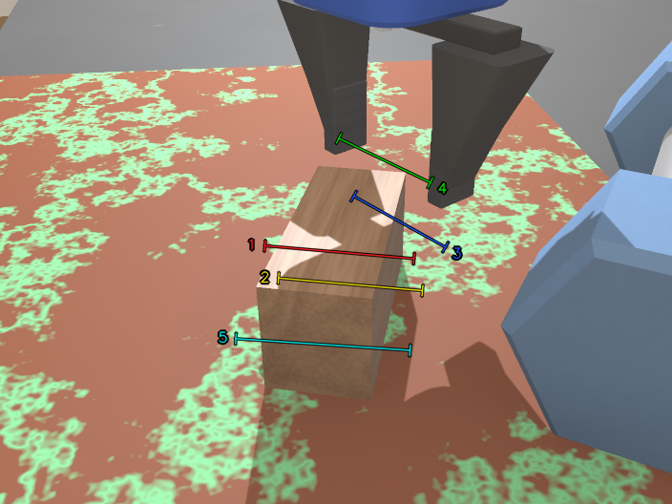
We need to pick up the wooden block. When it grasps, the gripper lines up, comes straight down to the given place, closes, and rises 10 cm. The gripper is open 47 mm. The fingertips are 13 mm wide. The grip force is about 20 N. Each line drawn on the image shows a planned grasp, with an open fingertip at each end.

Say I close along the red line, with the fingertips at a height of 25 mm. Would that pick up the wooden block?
Yes
